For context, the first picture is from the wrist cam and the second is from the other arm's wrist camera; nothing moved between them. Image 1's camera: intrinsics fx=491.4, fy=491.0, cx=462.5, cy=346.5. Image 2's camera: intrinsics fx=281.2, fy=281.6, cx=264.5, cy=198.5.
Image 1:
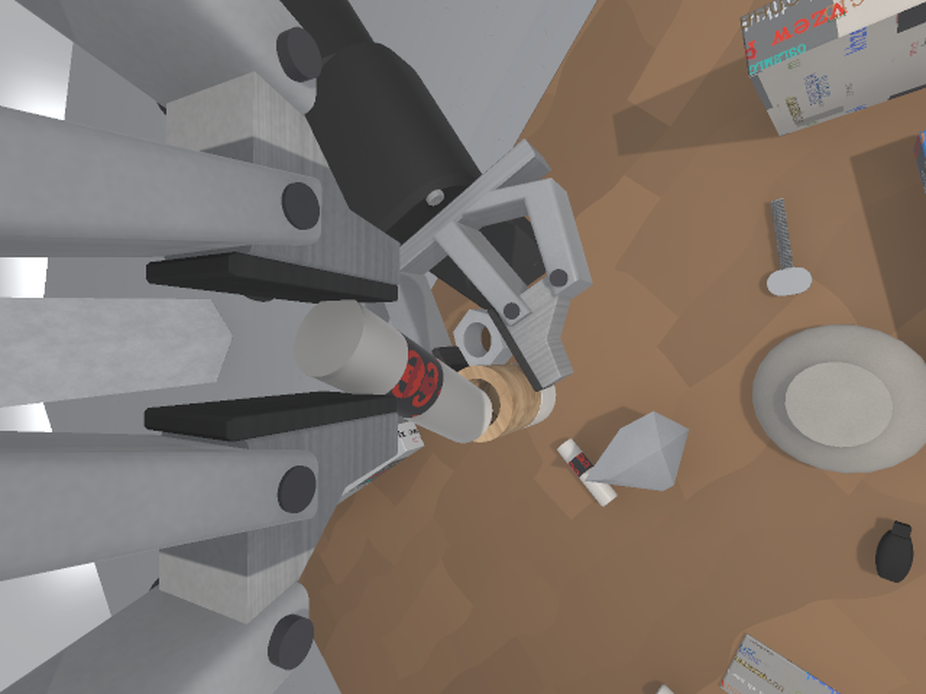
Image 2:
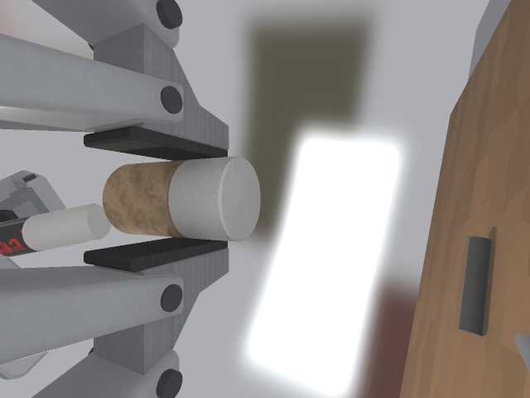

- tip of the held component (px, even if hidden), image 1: [467, 415]
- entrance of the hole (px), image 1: [477, 403]
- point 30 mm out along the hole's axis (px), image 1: [409, 417]
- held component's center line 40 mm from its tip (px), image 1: [343, 344]
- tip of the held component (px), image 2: [99, 221]
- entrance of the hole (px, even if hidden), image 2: [135, 198]
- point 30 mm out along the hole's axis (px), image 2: [67, 198]
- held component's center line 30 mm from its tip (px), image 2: [17, 237]
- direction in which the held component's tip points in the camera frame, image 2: [0.98, -0.19, -0.11]
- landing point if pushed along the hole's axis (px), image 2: [147, 223]
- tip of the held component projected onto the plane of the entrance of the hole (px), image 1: [507, 405]
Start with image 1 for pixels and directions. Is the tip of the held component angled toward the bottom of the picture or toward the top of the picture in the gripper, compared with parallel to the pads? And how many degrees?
down, 21°
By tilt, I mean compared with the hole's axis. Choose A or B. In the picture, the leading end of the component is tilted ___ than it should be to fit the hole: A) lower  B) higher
A
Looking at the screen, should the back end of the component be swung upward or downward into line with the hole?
downward
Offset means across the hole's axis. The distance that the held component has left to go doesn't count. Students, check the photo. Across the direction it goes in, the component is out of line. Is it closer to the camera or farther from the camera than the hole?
Closer
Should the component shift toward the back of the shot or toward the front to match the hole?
Toward the back
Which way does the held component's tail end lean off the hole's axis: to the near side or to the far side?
near side
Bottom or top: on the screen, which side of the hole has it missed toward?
bottom
